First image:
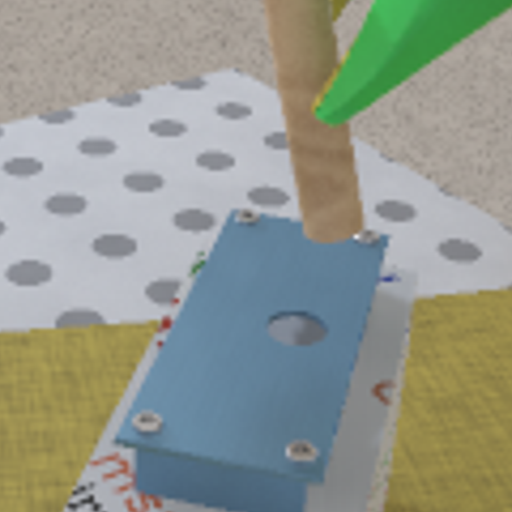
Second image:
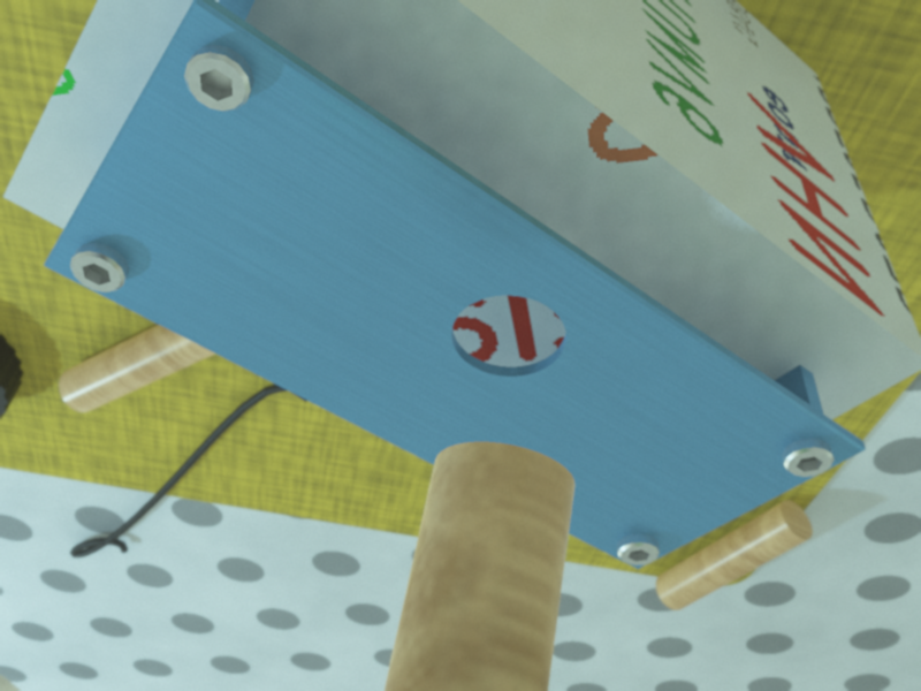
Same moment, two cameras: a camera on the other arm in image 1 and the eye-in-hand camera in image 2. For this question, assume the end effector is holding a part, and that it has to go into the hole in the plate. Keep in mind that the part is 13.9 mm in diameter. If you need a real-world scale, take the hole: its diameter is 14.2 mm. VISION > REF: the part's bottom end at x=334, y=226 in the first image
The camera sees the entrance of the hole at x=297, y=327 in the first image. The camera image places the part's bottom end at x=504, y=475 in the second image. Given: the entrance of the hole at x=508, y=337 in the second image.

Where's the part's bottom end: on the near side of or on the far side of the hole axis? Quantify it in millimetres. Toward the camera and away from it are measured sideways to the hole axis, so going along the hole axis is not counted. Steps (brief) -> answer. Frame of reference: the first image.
The first image: tip at x=334, y=226, hole at x=297, y=327
The second image: tip at x=504, y=475, hole at x=508, y=337
Let g be the gap along the axis, d the offset away from the first image's camera, and s the offset to the right in the first image
s ≈ 6.3 mm
In the first image it looks 23.2 mm out along the axis: 0.82 g + 0.57 d - 0.01 s = 23.2
In the second image it looks 0.3 mm across the axis (right is positive): -0.87 d + 0.49 s = 0.3
Solving: g = 26.1 mm, d = 3.2 mm
=> 3.2 mm to the far side

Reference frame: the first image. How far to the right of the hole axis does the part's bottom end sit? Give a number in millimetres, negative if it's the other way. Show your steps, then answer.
Tip at x=334, y=226, hole at x=297, y=327
Gap along the axis ≈ 26.0 mm
Pushed straight in, it lands at x=324, y=322
Its miss has a component of 27.0 px right
Scale that way ≈ 4.31 px/mm
Offset = 27.0 / 4.31 = 6.3 mm
=> +6.3

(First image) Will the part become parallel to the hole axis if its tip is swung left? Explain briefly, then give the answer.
Tip at x=334, y=226
50 mm back along its center line: x=299, y=16
If it were straight, that would be at x=356, y=16
The difference has a component of 56.6 px left
At about 4.86 px/mm, that's 56.6 / 4.86 = 11.6 mm
Its back end leans asin(11.6 / 50) = 13° that way, so its tip points right
=> yes
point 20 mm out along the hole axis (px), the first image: x=303, y=254
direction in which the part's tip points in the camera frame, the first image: [0.13, 0.90, 0.42]
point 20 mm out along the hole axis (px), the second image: x=502, y=468
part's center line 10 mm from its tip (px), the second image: x=486, y=573
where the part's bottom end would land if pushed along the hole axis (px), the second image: x=512, y=295
